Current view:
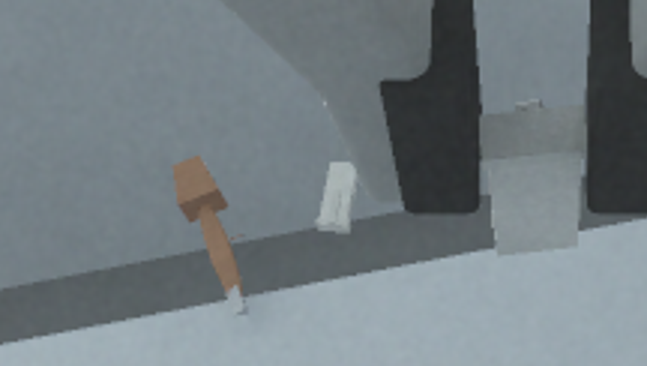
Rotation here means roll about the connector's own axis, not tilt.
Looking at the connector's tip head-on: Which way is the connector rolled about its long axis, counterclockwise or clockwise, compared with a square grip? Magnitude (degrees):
clockwise, 7.1°

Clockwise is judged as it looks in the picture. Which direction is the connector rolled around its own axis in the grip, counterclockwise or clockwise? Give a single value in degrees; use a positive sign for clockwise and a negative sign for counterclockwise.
-7.1

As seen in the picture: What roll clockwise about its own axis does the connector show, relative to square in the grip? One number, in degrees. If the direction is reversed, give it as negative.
-7.1

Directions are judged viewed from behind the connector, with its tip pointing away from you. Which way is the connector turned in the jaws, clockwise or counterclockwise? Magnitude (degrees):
counterclockwise, 7.1°
